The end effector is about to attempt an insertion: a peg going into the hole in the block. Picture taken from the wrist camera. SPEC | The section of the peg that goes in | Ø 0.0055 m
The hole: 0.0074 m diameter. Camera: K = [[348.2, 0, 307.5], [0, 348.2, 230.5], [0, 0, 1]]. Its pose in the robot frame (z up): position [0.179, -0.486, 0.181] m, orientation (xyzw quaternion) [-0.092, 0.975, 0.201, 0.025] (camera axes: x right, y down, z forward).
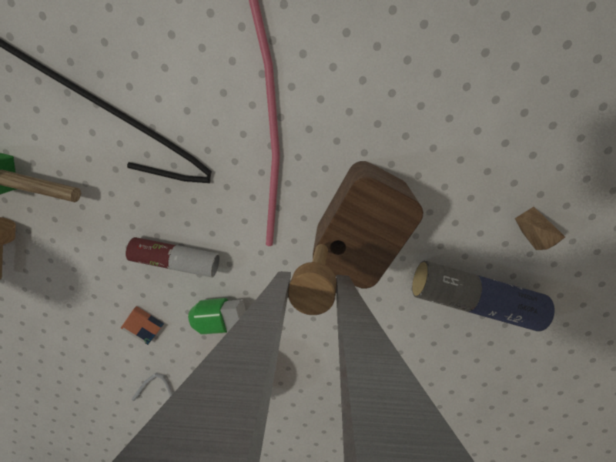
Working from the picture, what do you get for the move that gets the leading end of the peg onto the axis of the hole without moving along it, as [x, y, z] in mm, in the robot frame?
[-7.4, 0.2, 0.0]
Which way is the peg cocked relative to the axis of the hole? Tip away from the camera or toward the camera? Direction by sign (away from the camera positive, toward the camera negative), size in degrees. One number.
3.2
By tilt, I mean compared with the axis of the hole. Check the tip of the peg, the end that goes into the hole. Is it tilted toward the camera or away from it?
Away from it
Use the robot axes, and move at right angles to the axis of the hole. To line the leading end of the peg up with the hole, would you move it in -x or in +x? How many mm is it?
-x, 7.4 mm
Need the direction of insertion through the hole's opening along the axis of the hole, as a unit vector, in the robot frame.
[0.00, 0.00, -1.00]
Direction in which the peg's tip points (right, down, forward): [0.13, -0.33, 0.93]
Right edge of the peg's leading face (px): (327, 250)
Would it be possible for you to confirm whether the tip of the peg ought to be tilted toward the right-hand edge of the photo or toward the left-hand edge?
It ought to be tilted toward the left-hand edge.
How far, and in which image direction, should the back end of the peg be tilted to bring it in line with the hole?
2.4° to the right
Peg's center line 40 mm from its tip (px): (311, 295)
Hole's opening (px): (338, 247)
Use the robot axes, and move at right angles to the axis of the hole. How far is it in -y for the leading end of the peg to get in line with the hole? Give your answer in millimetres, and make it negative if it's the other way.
-0.2
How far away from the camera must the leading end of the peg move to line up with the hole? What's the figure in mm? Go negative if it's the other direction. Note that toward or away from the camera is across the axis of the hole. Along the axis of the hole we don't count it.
1.2
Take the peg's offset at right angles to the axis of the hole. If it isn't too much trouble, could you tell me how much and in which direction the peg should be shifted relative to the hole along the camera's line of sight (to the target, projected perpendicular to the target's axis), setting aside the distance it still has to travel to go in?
1.2 mm away from the camera
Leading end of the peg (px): (321, 249)
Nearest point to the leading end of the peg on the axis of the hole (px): (337, 253)
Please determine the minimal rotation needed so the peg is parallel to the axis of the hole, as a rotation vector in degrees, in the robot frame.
[-3, -3, 0]
